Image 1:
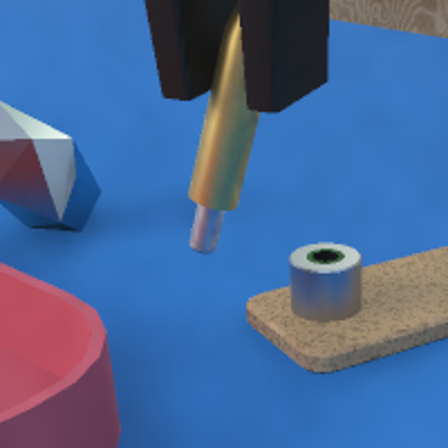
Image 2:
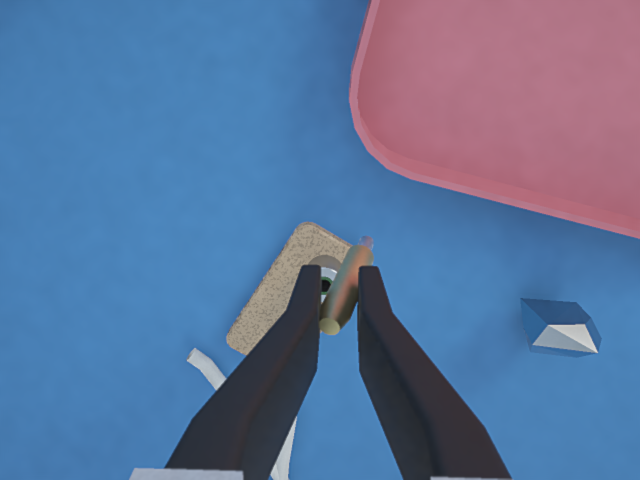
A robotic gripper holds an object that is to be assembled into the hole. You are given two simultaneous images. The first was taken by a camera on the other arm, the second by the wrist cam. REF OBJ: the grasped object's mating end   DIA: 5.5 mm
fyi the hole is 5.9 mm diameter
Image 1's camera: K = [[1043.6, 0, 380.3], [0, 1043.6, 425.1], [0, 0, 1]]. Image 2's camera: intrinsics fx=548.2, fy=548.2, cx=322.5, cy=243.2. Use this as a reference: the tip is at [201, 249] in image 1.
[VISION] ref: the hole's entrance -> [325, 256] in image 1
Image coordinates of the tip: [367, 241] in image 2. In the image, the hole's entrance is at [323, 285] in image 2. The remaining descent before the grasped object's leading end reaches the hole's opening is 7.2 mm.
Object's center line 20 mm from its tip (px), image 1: [222, 156]
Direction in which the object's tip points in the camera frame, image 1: [-0.29, 0.82, 0.50]
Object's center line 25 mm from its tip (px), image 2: [350, 278]
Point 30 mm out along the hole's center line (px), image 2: [320, 327]
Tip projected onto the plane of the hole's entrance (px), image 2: [366, 233]
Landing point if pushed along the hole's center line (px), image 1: [204, 282]
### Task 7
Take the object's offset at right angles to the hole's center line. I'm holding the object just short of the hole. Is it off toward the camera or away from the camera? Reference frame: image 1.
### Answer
It's off toward the camera.
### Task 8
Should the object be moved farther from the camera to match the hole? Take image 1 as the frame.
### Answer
Yes
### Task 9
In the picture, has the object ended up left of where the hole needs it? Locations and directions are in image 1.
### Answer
Yes
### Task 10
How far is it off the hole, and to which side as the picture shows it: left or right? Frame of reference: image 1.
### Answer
25.9 mm to the left
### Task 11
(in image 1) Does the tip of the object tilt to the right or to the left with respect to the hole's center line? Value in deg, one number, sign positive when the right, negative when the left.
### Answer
-16.5
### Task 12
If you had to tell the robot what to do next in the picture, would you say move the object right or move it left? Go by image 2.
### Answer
I'd say move it left.
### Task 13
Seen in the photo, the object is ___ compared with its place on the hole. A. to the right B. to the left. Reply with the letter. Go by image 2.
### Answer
A
